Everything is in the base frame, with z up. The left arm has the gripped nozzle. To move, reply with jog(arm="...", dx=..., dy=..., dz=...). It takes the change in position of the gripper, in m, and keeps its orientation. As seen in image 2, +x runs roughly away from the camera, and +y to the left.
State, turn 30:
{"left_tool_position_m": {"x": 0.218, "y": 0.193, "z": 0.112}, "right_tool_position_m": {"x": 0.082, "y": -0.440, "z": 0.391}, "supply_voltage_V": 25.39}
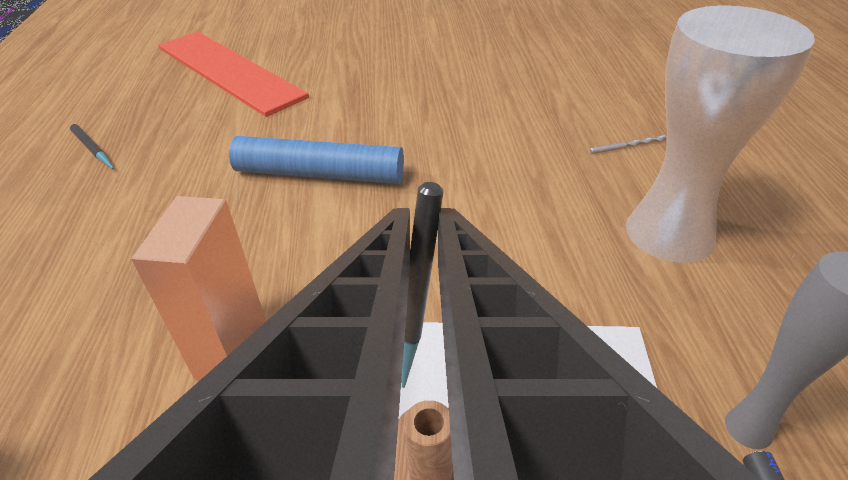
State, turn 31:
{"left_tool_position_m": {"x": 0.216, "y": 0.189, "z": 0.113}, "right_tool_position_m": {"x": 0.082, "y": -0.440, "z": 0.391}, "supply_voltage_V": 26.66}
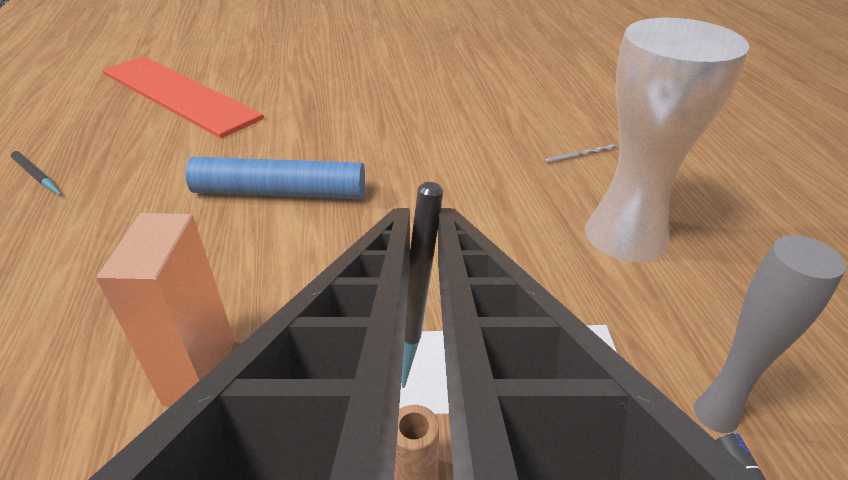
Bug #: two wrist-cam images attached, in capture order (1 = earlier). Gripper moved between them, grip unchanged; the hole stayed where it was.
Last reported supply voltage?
26.66 V

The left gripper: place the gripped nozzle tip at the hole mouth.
jog(arm="left", dx=0.000, dy=-0.003, dz=-0.022)

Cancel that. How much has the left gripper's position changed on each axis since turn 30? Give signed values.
{"x": -0.002, "y": -0.004, "z": 0.001}

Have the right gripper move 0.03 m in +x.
jog(arm="right", dx=0.030, dy=0.000, dz=0.000)
